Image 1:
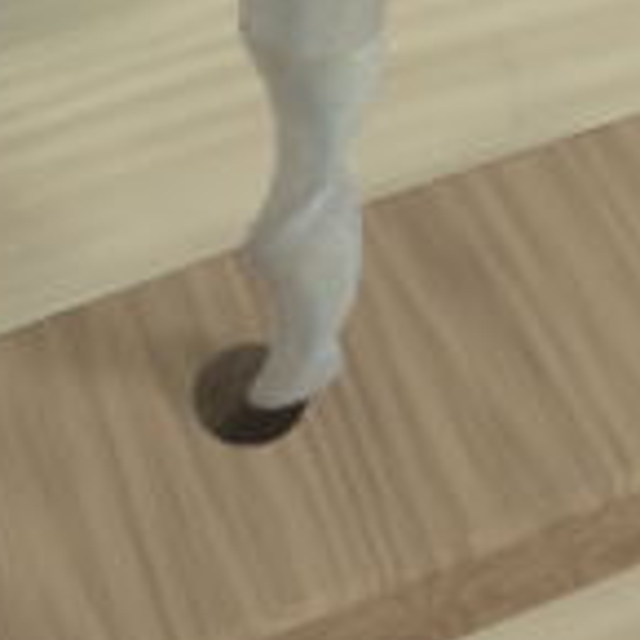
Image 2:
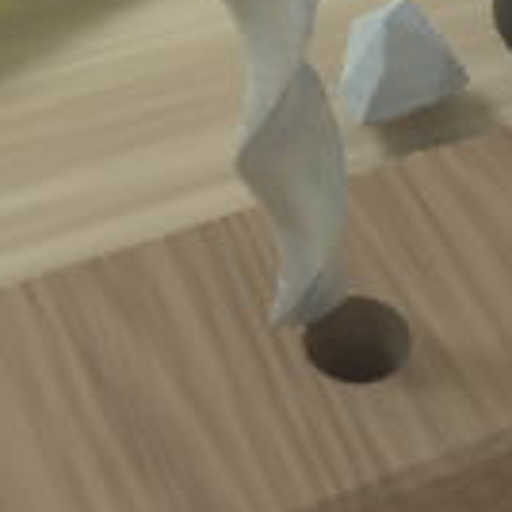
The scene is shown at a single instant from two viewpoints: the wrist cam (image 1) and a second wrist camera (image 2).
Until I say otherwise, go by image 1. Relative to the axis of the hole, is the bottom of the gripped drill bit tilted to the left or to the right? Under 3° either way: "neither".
Left

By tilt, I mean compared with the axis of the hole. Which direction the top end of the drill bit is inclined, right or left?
It is inclined to the right.

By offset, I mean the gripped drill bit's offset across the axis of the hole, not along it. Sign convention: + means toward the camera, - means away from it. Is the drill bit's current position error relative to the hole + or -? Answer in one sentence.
The error is +.

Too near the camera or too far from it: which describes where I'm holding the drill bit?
Too near the camera.
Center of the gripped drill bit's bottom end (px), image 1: (295, 378)
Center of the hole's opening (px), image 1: (250, 393)
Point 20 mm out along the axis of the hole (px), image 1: (225, 275)
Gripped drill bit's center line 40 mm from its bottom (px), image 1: (309, 80)
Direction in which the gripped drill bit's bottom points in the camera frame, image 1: [-0.12, 0.48, 0.87]
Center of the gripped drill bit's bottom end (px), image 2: (310, 301)
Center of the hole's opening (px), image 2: (357, 339)
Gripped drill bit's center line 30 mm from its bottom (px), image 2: (277, 85)
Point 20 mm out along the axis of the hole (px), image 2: (364, 210)
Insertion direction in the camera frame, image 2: [-0.01, 0.65, 0.76]
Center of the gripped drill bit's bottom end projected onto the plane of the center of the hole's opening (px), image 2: (310, 330)
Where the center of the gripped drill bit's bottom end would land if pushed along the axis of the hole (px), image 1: (299, 404)

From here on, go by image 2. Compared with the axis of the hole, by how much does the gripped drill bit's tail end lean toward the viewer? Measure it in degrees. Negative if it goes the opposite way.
1
